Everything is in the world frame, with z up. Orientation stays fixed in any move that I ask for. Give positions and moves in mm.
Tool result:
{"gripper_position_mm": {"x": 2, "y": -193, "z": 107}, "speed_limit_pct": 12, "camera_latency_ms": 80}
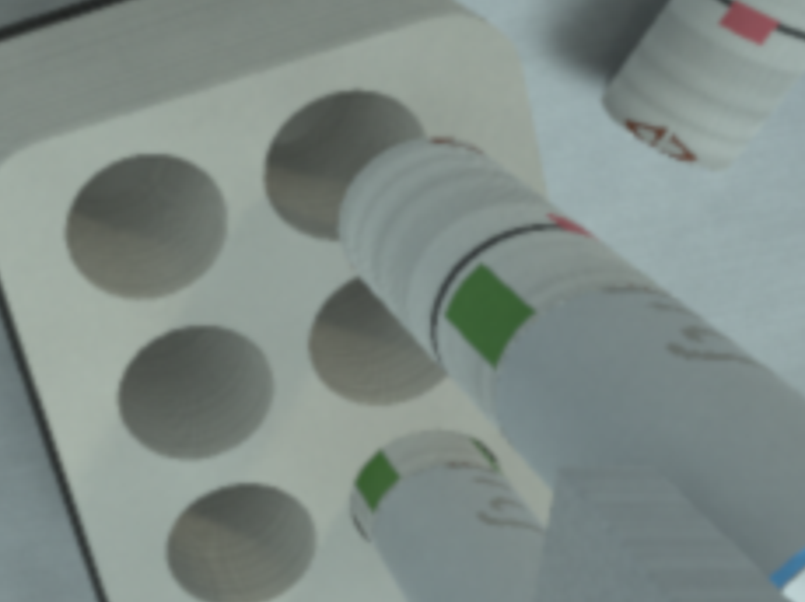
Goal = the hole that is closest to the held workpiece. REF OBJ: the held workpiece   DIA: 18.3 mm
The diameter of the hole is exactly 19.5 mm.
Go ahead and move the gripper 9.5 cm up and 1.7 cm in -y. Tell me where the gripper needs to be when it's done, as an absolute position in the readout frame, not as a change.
{"x": 2, "y": -210, "z": 202}
